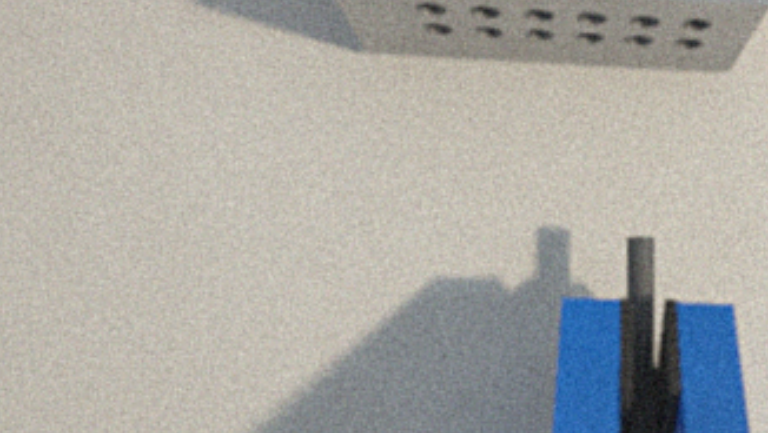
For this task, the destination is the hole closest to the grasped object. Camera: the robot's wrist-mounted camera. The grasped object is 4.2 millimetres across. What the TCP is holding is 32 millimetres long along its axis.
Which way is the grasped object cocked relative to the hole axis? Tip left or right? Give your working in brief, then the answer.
Tip at (640, 238)
20 mm back along its center line: (641, 371)
If it were straight, that would be at (636, 371)
The difference has a component of 4.7 px right
At about 6.74 px/mm, that's 4.7 / 6.74 = 0.7 mm
Its tail end leans asin(0.7 / 20) = 2° that way, so its tip points left
Final answer: Left
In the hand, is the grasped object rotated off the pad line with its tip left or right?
Left
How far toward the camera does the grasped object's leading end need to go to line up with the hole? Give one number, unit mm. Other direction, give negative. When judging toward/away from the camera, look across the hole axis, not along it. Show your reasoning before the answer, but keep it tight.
Tip at (640, 238), hole at (639, 40)
Gap along the axis ≈ 30.1 mm
Pushed straight in, it lands at (646, 39)
Its miss has a component of 1.5 px toward the camera
Scale that way ≈ 2.41 px/mm
Offset = 1.5 / 2.41 = 0.6 mm
Final answer: -0.6
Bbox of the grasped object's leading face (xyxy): [626, 235, 654, 240]
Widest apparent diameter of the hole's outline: 29 px
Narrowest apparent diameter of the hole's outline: 11 px
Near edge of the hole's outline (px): (639, 35)
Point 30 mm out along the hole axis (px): (633, 237)
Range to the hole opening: 14.1 cm
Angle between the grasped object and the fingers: 42 deg
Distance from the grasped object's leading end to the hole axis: 1.2 mm
